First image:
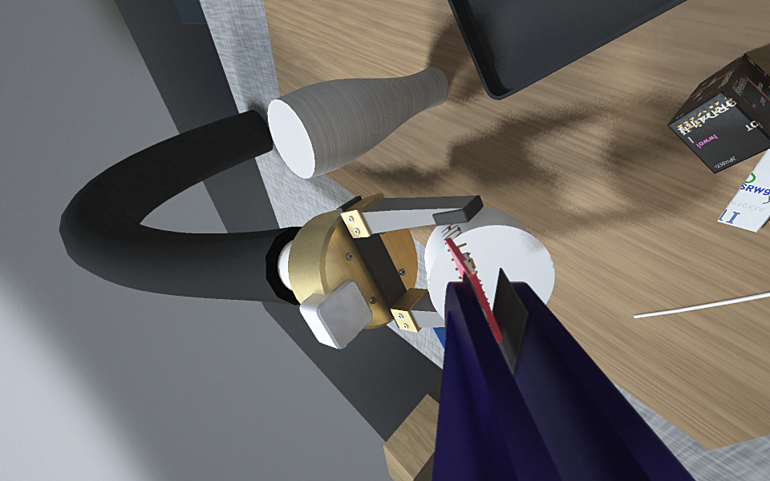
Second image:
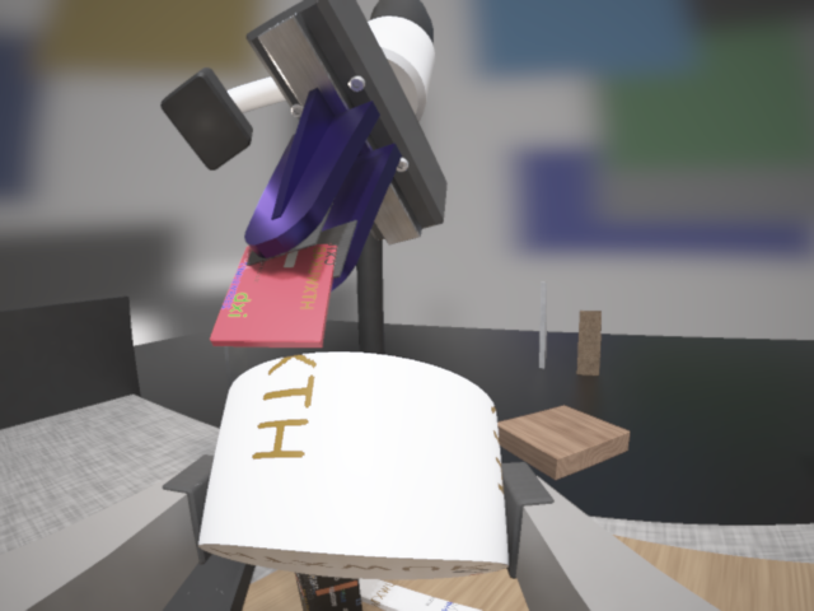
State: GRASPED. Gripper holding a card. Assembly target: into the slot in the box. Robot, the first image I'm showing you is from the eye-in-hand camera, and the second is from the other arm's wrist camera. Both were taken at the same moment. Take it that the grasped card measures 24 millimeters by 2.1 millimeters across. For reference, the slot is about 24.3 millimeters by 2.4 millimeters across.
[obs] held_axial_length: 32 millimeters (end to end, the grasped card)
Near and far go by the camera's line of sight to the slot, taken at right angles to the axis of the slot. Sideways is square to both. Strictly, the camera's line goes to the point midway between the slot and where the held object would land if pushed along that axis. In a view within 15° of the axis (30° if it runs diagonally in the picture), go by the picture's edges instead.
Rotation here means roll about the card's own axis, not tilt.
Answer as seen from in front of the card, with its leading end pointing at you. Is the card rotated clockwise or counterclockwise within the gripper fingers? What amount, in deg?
clockwise, 24.6°
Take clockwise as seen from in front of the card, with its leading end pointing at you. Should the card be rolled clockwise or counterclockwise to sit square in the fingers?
counterclockwise
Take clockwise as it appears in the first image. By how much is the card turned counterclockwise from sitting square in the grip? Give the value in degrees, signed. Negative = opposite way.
24.6
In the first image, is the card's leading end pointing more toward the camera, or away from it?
away
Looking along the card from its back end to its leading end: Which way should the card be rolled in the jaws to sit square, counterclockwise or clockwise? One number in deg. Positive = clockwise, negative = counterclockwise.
24.6
